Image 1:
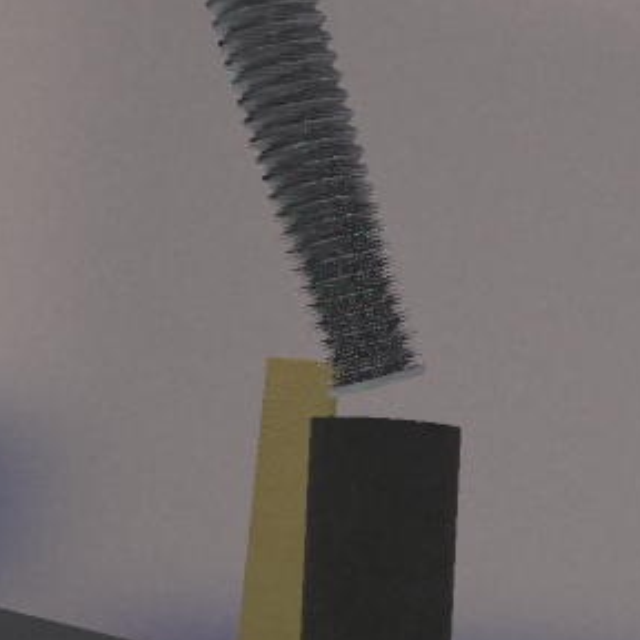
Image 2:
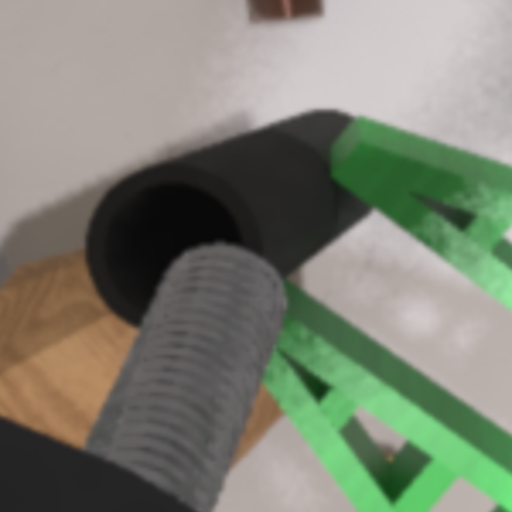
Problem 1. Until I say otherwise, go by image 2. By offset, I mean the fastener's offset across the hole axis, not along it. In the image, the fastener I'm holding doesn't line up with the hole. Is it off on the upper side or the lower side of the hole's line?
lower
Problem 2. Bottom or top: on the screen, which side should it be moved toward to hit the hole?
top
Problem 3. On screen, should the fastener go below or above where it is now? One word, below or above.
above
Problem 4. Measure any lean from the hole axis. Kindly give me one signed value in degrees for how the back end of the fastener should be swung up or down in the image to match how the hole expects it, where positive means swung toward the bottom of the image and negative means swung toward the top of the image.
-21°
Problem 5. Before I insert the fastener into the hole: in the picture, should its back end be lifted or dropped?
Lifted
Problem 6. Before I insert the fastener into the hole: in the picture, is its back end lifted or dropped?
Dropped
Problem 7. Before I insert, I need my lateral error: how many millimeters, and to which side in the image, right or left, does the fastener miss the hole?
3.8 mm, right
